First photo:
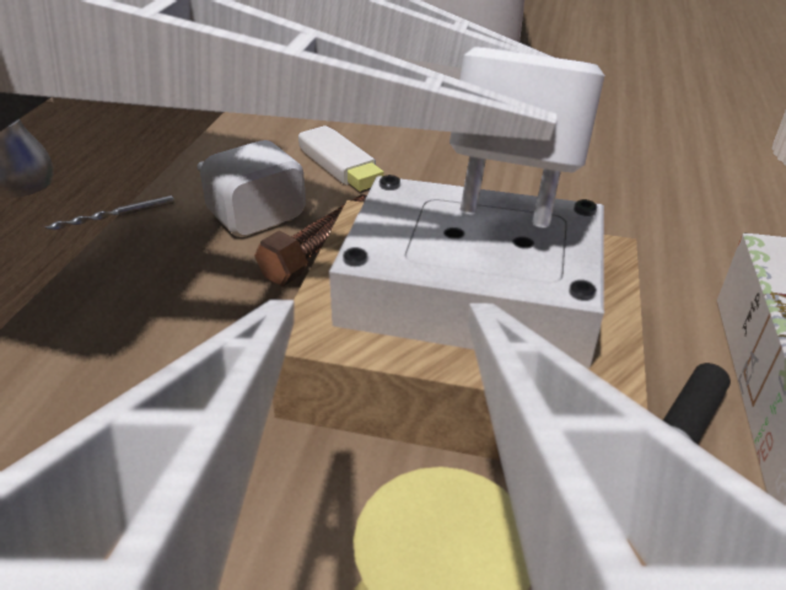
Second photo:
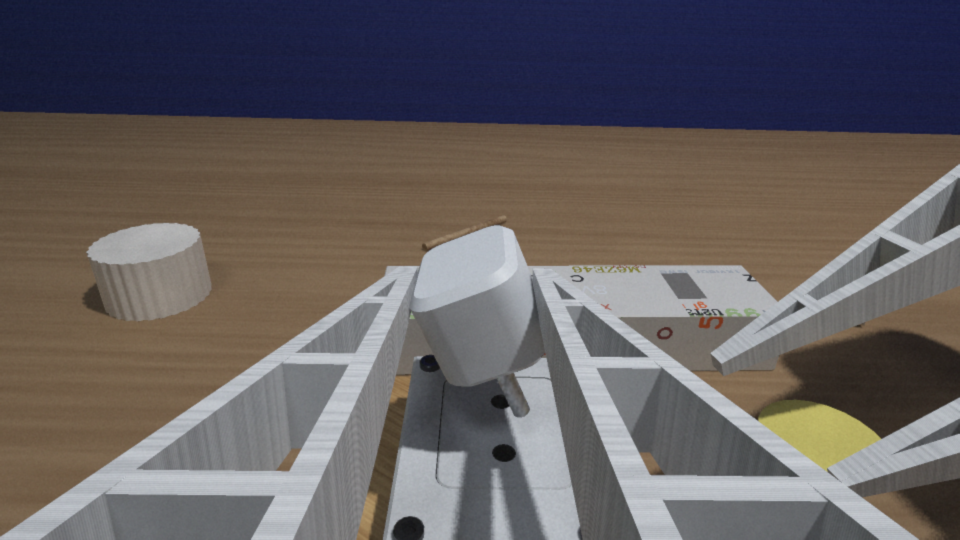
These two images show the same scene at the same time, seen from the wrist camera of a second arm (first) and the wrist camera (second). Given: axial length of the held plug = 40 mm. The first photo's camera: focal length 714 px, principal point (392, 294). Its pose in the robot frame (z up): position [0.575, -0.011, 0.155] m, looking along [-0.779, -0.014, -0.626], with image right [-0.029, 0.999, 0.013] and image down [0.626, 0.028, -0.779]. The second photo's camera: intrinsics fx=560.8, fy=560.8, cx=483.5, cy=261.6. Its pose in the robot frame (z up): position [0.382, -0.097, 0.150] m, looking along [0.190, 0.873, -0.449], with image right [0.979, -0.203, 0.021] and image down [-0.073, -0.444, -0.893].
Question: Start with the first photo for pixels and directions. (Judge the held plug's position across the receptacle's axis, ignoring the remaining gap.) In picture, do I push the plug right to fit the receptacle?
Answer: No
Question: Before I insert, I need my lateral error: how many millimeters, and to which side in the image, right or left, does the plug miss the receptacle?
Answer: 3.4 mm, right
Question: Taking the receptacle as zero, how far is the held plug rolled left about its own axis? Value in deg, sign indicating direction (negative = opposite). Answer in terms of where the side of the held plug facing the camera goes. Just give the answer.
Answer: 0
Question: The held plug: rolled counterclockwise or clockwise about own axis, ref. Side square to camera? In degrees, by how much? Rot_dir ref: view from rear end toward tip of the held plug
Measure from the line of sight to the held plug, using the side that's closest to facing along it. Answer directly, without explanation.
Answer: clockwise, 1 degree
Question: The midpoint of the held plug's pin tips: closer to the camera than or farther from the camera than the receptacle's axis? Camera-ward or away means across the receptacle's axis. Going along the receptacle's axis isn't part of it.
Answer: closer
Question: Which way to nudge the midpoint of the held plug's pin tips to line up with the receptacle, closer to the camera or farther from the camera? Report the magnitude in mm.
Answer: farther, 4.6 mm
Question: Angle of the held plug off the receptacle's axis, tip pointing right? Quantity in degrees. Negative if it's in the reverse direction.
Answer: -4
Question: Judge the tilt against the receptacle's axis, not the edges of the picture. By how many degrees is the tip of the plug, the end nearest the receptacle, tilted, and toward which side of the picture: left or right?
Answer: 4° to the left
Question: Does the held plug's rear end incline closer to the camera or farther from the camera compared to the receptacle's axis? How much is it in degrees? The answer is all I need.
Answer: farther, 23 degrees
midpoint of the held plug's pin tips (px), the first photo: (503, 219)
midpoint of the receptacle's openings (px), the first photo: (488, 237)
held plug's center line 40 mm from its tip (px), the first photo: (534, 58)
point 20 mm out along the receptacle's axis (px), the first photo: (496, 173)
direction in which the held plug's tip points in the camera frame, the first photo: [-0.15, 0.95, 0.29]
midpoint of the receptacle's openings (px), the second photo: (502, 425)
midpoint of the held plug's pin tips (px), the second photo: (520, 388)
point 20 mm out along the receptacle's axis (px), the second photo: (505, 364)
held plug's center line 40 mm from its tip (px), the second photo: (461, 259)
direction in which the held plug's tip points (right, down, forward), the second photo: [0.37, 0.85, 0.38]
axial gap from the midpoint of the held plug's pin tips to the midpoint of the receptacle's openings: 9.4 mm
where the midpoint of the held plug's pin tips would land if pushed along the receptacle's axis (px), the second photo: (518, 416)
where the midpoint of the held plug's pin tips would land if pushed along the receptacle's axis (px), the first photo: (500, 248)
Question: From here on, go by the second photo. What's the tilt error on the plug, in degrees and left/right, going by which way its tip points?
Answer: 23° right
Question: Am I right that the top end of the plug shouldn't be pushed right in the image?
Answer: No
